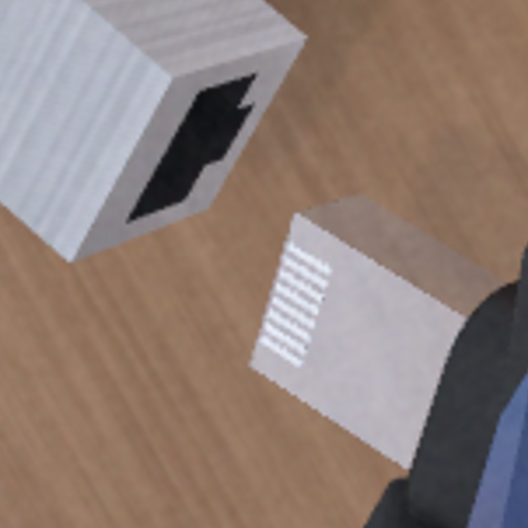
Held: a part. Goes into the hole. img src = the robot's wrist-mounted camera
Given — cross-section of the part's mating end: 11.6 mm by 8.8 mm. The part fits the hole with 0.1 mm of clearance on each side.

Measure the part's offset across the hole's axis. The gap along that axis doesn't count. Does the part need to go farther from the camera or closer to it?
Farther from the camera, by 3.5 mm.

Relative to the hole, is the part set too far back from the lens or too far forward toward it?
Too far forward toward the lens, 3.5 mm.

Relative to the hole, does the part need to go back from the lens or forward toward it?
Back from the lens, 3.5 mm.

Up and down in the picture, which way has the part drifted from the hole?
Down

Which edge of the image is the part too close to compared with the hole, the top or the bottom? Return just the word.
bottom

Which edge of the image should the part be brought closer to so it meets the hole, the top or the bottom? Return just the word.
top

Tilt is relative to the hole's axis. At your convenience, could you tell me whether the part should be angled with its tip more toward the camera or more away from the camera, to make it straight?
Toward

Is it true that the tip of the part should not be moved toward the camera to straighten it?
No

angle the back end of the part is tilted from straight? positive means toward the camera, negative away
+13°

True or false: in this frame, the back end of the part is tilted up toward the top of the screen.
True

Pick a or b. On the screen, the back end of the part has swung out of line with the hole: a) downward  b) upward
b

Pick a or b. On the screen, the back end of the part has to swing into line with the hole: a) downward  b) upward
a
